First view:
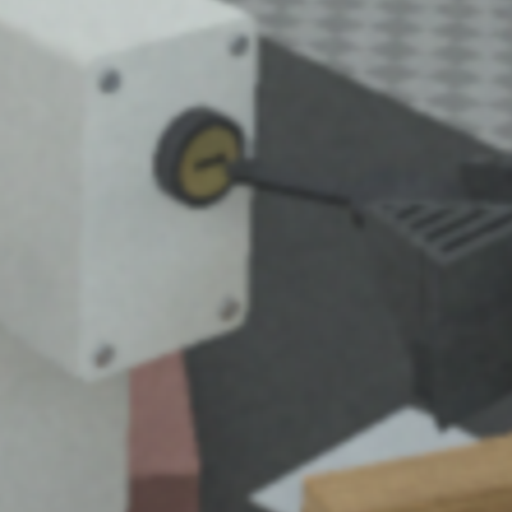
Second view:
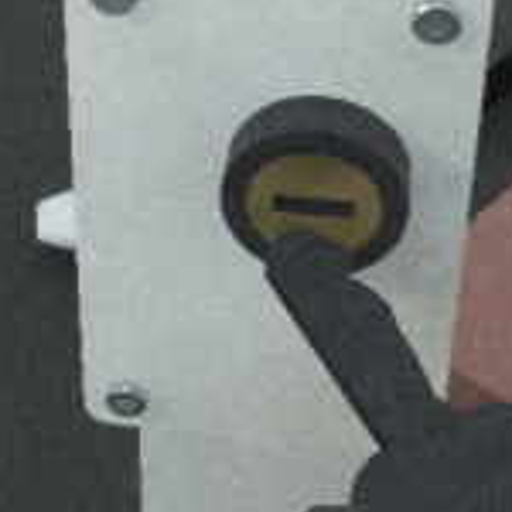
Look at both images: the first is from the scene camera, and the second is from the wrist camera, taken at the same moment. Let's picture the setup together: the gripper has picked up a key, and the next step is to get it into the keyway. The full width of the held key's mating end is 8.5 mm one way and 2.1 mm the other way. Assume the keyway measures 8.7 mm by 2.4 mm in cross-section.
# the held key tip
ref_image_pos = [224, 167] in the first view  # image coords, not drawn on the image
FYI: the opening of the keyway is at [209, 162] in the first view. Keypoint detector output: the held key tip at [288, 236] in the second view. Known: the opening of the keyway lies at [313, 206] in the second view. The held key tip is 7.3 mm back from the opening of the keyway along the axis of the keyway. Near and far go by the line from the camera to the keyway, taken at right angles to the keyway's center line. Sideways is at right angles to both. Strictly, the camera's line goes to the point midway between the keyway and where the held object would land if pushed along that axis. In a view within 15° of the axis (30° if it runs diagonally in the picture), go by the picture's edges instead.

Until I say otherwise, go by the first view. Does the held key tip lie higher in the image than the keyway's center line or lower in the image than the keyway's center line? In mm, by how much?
1 mm higher
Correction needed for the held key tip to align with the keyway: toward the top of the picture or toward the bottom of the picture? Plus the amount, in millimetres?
1 mm down
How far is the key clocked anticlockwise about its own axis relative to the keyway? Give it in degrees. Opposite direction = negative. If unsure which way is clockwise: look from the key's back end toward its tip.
1.3
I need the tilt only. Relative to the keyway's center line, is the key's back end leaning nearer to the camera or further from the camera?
Further
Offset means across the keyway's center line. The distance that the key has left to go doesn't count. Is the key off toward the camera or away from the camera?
toward the camera
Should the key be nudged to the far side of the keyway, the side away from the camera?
Yes
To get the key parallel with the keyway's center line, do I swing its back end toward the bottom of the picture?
Yes
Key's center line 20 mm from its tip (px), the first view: [319, 187]
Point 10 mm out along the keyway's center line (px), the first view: [240, 179]
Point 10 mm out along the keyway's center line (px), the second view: [304, 271]
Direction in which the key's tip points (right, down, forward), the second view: [-0.46, -0.54, 0.70]
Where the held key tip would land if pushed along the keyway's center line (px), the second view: [295, 189]
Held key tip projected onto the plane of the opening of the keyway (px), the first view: [202, 155]
